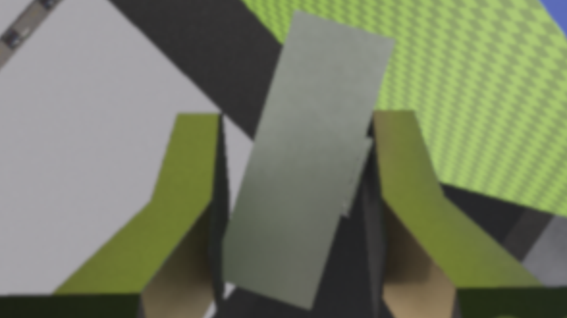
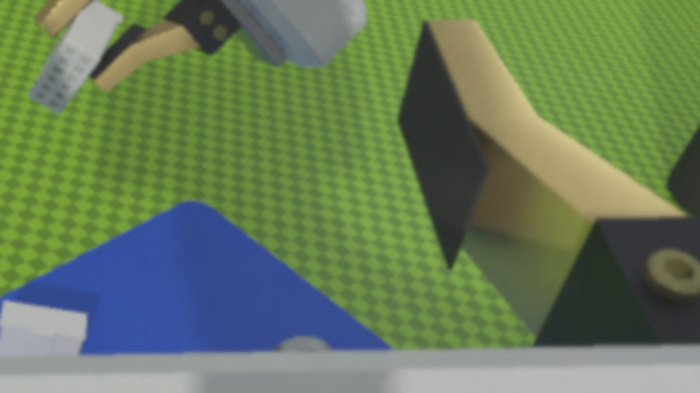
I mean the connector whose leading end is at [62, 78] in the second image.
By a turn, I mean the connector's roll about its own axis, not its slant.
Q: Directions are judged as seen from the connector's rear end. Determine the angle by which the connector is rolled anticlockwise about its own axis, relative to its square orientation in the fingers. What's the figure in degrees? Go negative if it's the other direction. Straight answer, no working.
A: -18

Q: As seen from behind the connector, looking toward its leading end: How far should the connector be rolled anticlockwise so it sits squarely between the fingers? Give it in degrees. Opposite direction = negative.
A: 18

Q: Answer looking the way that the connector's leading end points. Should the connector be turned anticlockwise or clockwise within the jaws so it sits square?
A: Anticlockwise
